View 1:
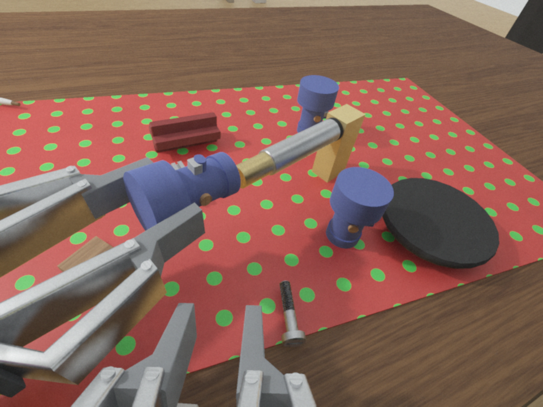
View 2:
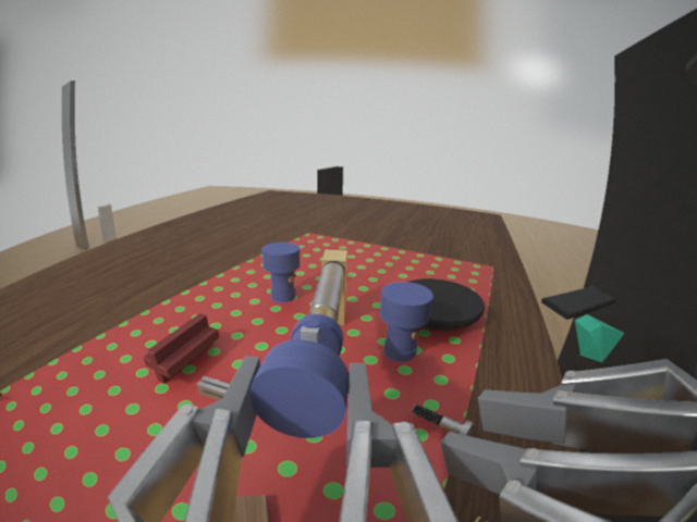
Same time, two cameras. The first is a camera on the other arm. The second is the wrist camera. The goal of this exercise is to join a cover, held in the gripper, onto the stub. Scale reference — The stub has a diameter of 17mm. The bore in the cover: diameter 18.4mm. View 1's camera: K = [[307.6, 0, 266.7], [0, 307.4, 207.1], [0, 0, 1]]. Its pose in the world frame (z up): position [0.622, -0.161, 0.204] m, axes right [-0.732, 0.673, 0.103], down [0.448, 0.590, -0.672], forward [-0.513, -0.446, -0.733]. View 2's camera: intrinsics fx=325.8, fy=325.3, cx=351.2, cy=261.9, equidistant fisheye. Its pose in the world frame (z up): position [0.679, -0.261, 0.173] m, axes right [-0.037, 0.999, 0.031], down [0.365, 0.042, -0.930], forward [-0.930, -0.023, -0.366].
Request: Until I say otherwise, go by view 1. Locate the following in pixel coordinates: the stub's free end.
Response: [238, 177]
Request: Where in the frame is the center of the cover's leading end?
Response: [227, 173]
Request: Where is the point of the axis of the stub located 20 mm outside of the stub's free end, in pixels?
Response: [214, 189]
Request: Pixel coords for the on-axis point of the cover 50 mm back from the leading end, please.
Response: [155, 201]
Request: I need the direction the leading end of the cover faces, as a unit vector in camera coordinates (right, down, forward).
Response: [0.75, -0.38, 0.54]
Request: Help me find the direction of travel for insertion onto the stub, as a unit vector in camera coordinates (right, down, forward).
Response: [0.73, -0.45, 0.51]
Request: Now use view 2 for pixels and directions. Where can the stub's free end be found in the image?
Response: [318, 340]
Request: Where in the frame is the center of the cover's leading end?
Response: [318, 335]
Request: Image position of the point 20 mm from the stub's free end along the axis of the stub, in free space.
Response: [313, 360]
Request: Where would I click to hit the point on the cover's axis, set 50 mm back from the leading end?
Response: [300, 392]
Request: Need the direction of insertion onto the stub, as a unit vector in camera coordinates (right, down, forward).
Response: [0.04, -0.37, 0.93]
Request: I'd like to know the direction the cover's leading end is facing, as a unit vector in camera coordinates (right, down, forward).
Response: [0.07, -0.31, 0.95]
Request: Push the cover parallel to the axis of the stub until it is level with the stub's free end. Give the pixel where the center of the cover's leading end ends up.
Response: [320, 325]
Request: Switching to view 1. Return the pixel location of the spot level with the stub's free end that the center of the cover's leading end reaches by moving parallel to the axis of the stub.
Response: [240, 166]
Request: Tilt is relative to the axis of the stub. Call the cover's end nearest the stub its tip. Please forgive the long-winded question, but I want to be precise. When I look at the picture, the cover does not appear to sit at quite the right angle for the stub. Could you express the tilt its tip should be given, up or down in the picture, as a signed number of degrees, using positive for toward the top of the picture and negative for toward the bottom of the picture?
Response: +3.9°
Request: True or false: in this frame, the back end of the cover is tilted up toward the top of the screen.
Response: True
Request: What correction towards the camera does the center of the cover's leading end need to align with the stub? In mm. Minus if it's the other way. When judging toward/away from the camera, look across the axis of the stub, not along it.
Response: -10
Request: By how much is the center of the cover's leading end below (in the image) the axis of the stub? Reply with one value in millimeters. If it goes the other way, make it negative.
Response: -6
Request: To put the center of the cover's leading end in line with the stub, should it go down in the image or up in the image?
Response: down
